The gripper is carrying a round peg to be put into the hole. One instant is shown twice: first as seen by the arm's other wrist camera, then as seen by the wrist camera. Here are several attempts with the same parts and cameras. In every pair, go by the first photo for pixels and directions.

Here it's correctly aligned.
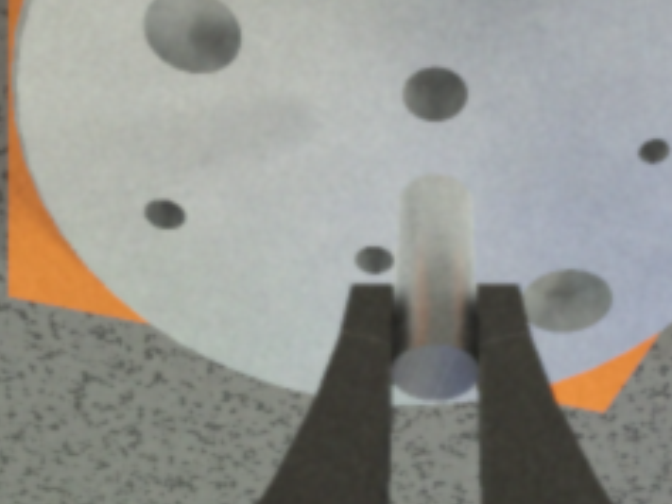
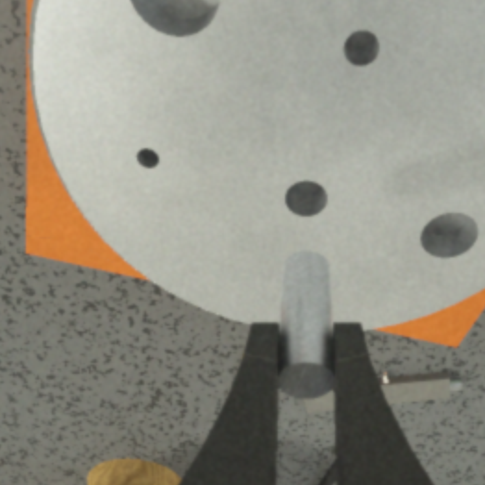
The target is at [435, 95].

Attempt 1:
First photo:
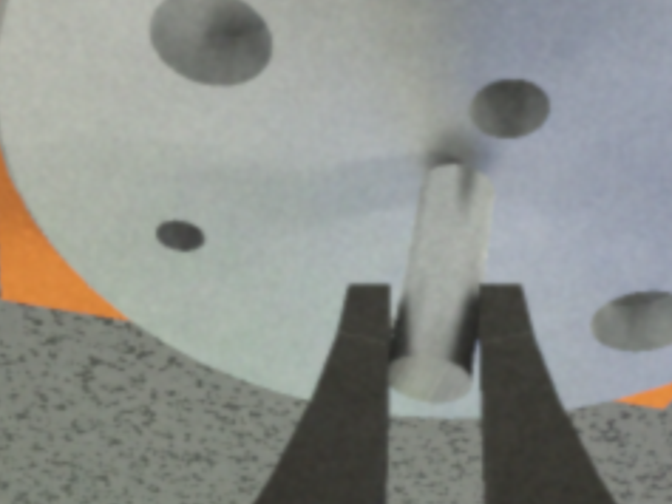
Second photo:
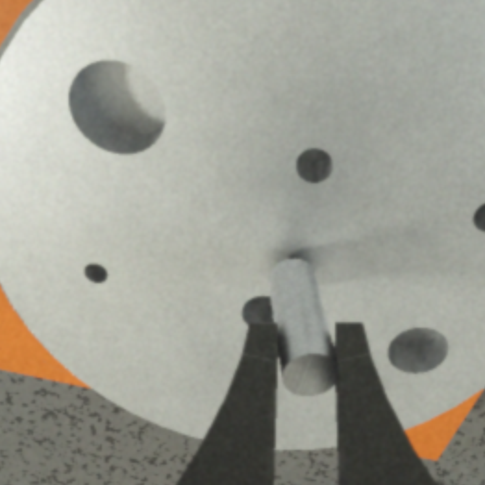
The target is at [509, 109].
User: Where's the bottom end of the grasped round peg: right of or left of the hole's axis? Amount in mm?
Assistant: Left, 8 mm

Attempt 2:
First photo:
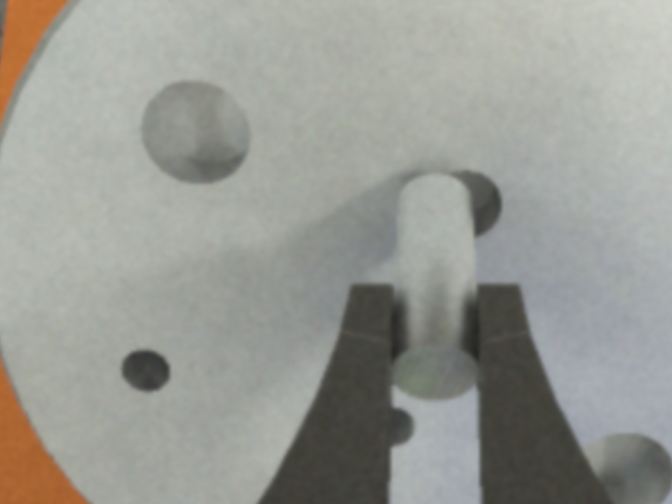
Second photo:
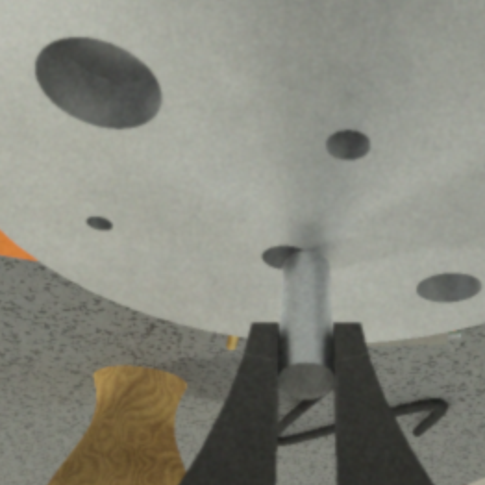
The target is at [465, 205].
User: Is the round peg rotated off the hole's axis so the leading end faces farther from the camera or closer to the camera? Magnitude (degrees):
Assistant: Closer, 20°
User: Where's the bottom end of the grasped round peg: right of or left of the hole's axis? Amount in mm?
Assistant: Left, 5 mm

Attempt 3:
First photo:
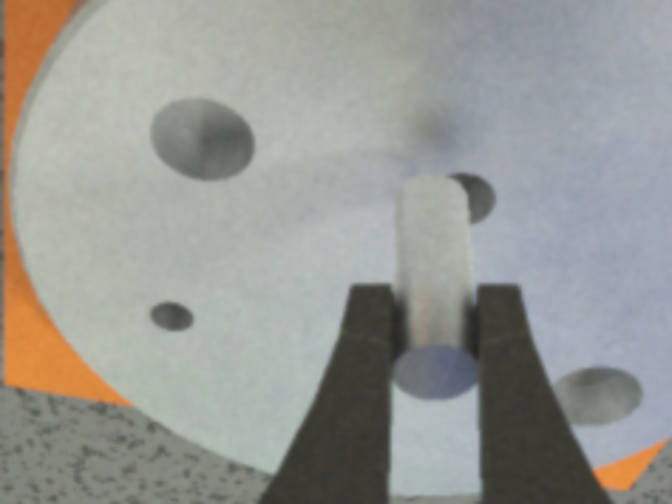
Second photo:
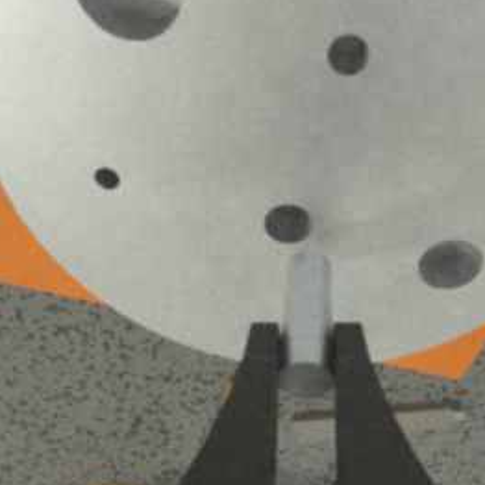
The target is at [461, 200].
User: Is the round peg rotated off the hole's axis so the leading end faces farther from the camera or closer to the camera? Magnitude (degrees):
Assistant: 0°
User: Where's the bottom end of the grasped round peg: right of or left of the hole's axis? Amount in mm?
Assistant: Left, 5 mm

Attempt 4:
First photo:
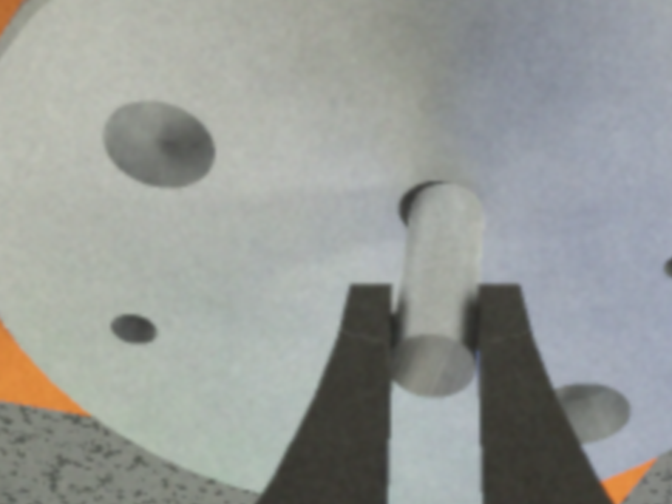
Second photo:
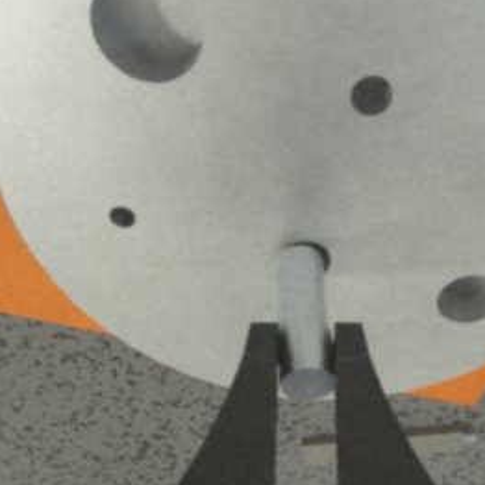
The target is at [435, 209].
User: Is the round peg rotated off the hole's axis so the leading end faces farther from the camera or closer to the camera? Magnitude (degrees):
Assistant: Farther, 6°
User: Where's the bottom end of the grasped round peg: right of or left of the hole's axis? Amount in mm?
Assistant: Right, 2 mm
